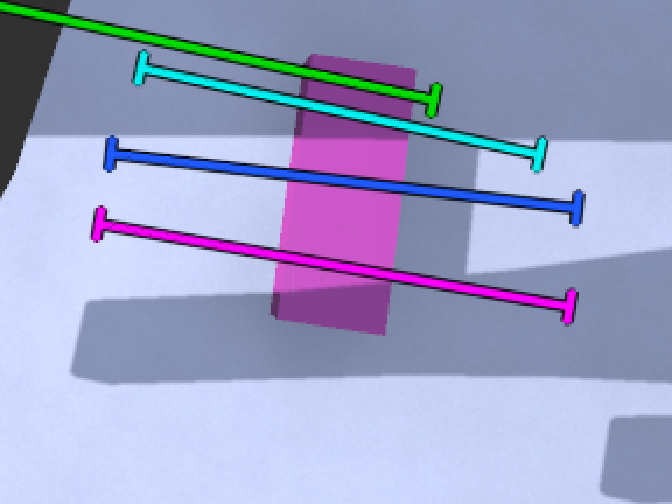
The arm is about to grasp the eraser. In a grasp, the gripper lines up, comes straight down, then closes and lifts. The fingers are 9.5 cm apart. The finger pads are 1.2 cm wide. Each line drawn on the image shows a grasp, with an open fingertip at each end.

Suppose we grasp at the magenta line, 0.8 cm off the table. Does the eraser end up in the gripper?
Yes.
